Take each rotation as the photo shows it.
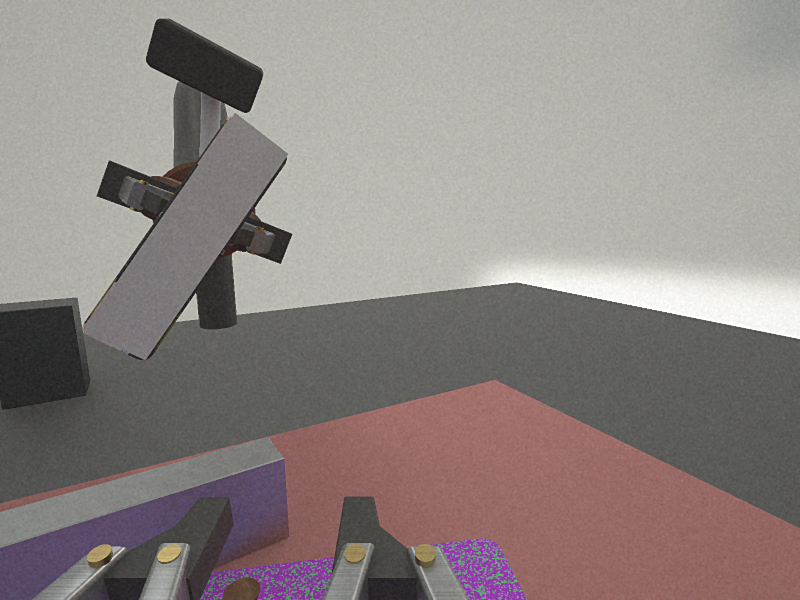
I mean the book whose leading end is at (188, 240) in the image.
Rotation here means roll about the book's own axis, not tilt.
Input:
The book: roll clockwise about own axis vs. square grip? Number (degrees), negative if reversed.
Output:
12.9
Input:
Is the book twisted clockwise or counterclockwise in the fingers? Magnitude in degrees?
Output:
clockwise, 12.9 deg
